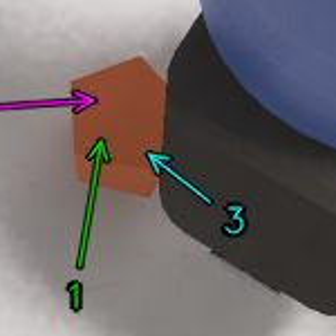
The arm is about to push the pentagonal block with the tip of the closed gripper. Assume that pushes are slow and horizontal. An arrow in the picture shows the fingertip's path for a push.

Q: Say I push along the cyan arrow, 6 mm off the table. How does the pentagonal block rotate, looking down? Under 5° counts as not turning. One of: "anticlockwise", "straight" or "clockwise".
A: straight
